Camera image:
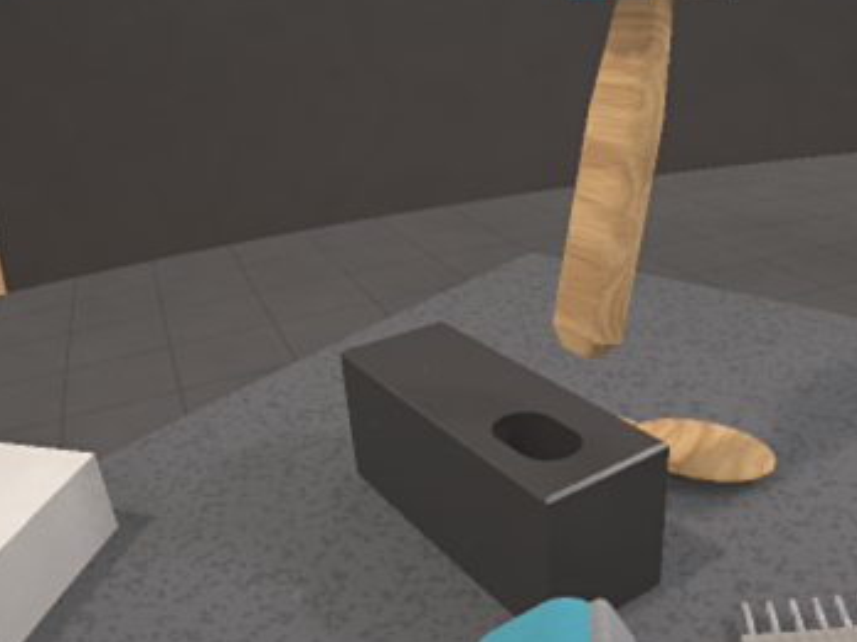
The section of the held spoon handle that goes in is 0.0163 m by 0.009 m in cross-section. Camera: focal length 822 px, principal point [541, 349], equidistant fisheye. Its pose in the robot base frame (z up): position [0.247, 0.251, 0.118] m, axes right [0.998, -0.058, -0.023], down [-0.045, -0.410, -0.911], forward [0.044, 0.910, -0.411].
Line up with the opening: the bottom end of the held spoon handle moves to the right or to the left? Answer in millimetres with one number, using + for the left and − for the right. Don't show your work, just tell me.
+9.5
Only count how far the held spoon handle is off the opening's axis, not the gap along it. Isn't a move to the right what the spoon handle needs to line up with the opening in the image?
No
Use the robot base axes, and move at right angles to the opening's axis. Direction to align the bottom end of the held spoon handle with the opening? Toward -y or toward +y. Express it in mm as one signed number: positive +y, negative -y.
-11.2
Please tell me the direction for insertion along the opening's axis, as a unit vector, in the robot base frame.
[0.00, 0.00, -1.00]
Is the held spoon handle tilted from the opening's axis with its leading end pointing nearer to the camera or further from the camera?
nearer
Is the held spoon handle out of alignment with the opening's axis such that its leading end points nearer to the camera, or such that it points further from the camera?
nearer
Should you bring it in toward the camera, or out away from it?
In toward the camera
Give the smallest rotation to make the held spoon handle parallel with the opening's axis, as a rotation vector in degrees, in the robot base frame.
[8, -11, 0]
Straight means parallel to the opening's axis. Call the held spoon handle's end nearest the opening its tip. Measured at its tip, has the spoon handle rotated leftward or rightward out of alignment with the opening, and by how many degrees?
Leftward, 11°
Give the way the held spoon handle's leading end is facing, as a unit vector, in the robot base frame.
[-0.19, -0.14, -0.97]
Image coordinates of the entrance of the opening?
[536, 435]
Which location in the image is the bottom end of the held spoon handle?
[582, 351]
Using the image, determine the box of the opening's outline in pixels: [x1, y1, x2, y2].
[491, 411, 583, 460]
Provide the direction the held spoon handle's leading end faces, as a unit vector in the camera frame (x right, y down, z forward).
[-0.16, 0.95, 0.26]
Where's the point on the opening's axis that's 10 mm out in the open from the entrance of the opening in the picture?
[535, 389]
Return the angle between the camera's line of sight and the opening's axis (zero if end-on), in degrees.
60°
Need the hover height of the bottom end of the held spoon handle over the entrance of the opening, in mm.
12.6 mm
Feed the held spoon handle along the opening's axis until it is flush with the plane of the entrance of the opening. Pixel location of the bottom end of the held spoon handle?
[582, 405]
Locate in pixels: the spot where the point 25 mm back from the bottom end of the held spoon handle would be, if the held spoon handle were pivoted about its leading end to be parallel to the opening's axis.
[582, 232]
